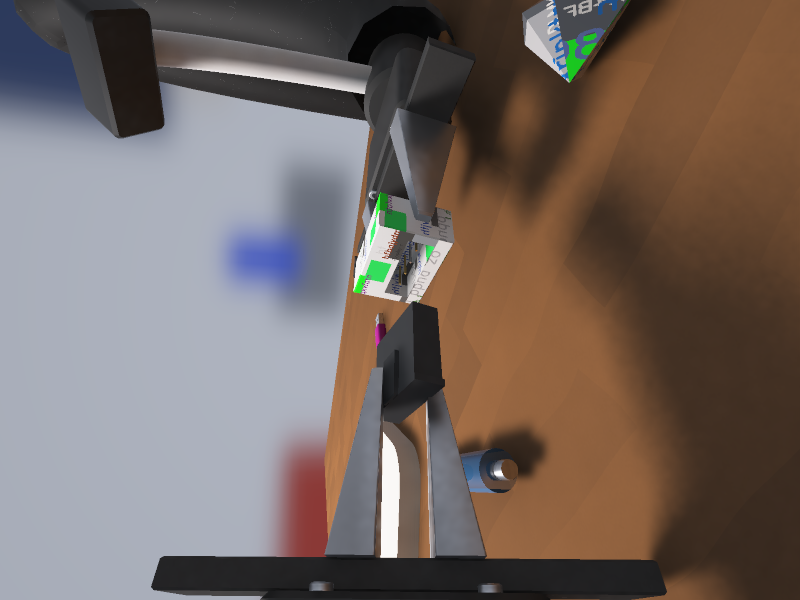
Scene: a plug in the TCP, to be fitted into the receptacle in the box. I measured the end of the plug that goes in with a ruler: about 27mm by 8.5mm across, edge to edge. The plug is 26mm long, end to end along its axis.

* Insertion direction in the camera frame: [0.01, -0.78, 0.63]
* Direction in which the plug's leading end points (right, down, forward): [0.01, -0.78, 0.63]
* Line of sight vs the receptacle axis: 47 deg
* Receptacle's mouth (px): (407, 271)
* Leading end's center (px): (405, 327)
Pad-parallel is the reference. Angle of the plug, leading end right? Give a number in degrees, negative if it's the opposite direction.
0
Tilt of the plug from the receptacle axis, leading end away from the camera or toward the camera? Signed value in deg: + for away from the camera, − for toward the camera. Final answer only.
0
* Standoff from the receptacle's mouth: 21 mm
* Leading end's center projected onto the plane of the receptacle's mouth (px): (405, 278)
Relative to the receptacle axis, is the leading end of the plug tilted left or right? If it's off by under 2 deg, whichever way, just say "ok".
ok
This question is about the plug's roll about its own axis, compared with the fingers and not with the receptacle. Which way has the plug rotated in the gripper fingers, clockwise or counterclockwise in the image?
Clockwise
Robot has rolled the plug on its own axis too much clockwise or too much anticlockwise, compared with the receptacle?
clockwise
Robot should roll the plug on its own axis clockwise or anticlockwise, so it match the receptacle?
anticlockwise
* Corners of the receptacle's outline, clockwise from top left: (408, 240), (434, 246), (407, 297), (384, 292)
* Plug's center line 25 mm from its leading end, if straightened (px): (406, 398)
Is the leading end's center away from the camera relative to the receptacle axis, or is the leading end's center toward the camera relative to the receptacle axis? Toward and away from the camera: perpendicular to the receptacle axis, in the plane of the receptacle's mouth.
Away
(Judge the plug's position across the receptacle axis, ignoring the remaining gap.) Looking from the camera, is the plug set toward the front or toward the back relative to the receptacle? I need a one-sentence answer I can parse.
It is set toward the back.
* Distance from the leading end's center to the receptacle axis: 4 mm
